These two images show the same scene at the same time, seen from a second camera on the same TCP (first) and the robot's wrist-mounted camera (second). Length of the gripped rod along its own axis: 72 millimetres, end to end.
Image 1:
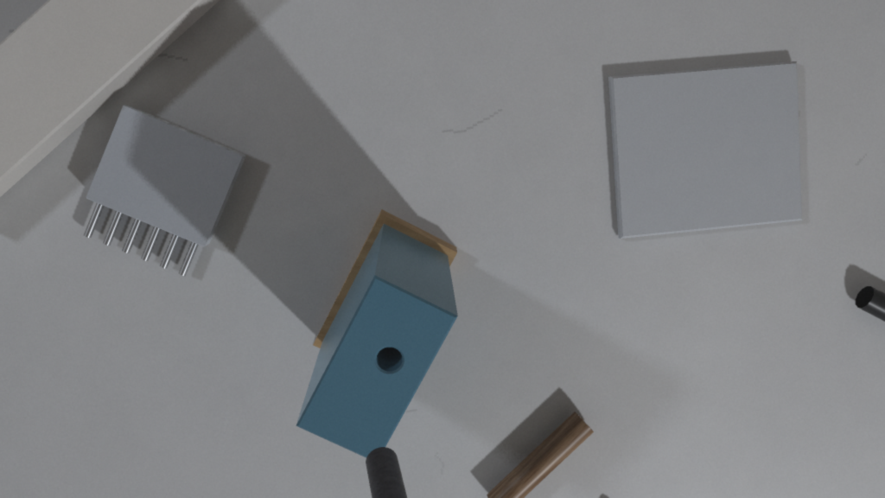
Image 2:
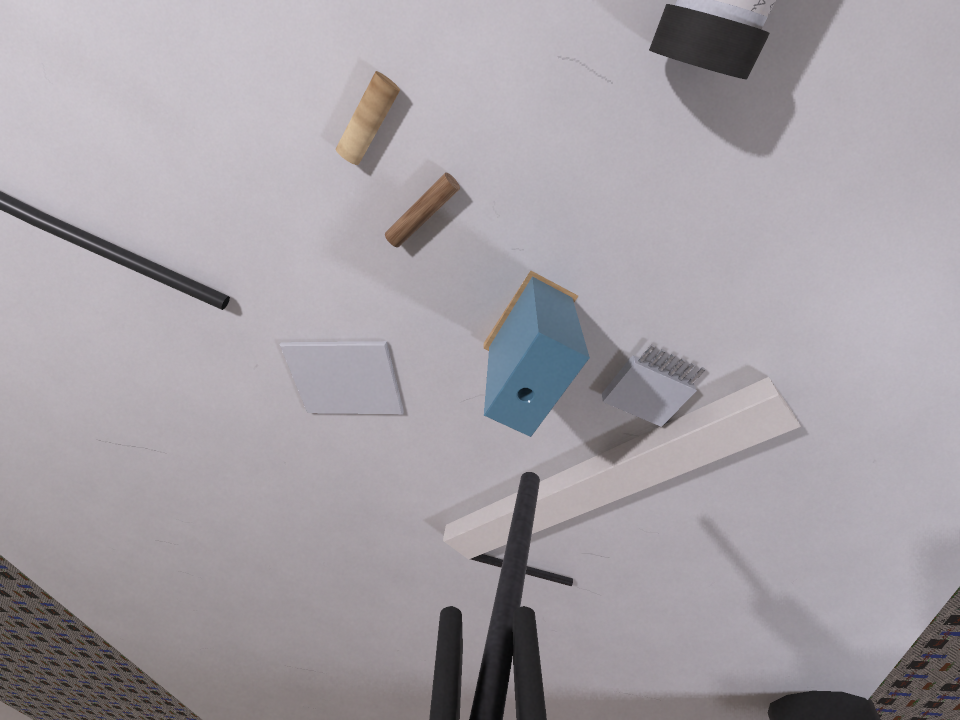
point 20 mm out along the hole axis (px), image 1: (386,400)
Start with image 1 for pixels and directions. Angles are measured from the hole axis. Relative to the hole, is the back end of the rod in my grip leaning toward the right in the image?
Yes
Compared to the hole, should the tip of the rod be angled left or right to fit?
Right.
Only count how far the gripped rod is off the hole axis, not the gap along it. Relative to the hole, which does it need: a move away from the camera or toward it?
toward
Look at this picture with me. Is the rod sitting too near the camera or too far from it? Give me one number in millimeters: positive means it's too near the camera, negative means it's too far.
-1 mm
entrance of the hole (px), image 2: (525,395)
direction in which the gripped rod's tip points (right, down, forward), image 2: [0.21, -0.41, 0.89]
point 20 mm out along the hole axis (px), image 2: (527,432)
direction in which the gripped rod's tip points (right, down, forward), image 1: [-0.19, -0.31, 0.93]
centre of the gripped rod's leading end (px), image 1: (381,461)
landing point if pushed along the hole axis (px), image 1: (389,363)
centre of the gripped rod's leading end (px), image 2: (530,479)
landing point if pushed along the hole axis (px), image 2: (525,393)
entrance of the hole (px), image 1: (389,359)
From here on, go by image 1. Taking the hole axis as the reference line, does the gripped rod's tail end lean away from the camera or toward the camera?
away
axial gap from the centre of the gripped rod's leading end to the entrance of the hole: 4.1 cm
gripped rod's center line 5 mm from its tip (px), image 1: (385,479)
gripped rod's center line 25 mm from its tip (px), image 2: (516,552)
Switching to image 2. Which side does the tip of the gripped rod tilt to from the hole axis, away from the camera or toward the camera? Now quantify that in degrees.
away, 6°
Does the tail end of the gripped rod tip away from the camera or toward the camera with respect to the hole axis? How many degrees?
toward, 6°
